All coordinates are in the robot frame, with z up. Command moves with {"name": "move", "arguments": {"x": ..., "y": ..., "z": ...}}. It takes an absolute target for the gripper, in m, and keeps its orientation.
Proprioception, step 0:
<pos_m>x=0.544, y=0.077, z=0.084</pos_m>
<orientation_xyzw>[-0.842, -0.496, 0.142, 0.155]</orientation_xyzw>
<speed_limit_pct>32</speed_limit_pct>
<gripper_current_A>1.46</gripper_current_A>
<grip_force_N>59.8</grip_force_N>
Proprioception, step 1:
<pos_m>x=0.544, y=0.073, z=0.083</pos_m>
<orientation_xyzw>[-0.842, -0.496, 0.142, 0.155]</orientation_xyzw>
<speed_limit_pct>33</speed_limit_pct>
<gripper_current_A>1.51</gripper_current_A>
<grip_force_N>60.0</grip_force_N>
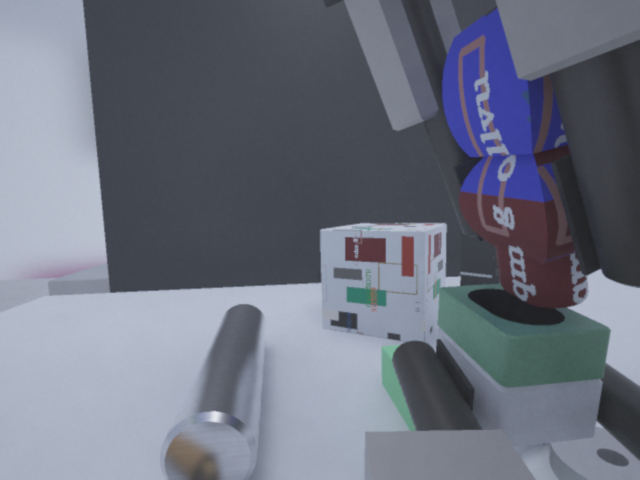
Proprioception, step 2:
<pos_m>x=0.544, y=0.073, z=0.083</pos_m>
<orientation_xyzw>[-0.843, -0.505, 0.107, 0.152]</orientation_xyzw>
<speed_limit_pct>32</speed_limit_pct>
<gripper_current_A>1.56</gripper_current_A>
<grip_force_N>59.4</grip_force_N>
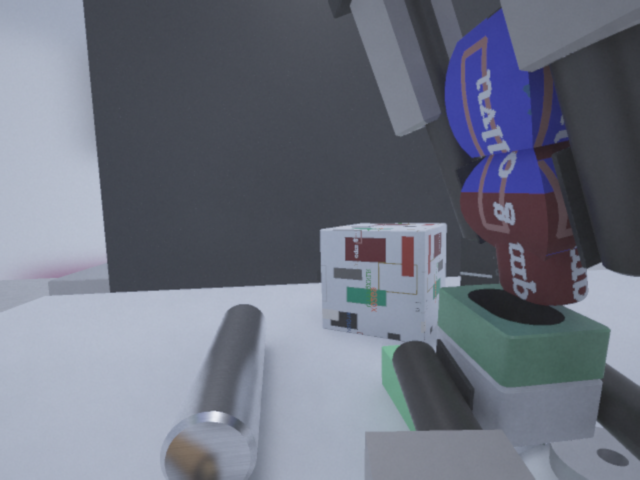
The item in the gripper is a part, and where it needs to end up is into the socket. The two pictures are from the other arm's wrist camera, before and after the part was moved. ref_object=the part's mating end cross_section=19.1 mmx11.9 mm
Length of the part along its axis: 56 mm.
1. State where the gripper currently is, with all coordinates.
x=0.544, y=0.073, z=0.083
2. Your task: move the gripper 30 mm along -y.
{"name": "move", "arguments": {"x": 0.544, "y": 0.043, "z": 0.083}}
